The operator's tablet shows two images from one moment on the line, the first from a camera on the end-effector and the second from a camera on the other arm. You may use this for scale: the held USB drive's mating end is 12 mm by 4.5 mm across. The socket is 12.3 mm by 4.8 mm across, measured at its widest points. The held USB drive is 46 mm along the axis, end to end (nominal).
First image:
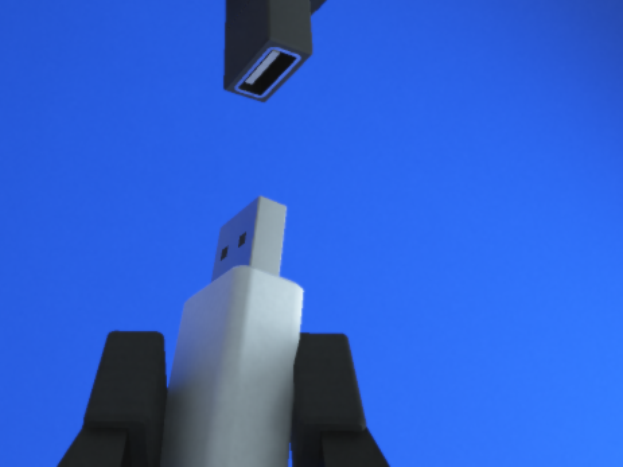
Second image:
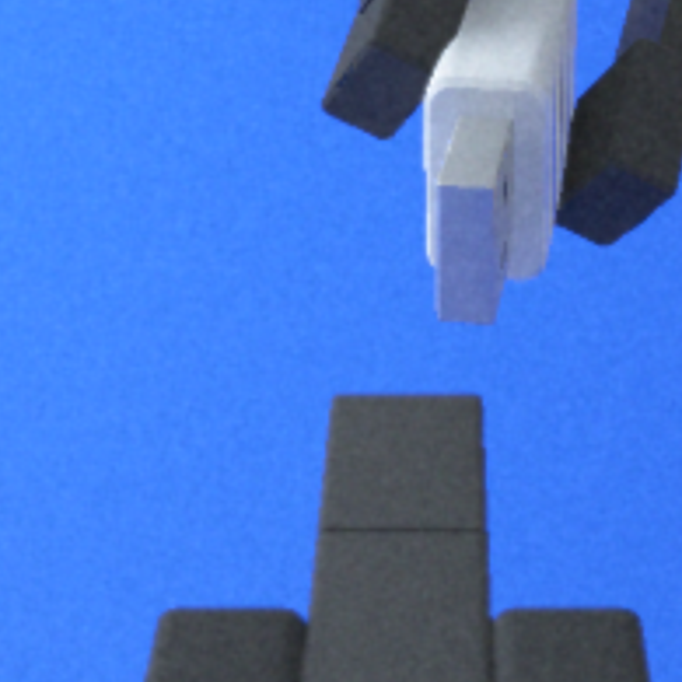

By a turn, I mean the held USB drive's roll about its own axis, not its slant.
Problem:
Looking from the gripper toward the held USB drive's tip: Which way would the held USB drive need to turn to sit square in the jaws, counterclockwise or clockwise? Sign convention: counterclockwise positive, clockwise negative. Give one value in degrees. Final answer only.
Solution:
+29
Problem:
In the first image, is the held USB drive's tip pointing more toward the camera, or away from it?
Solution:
away
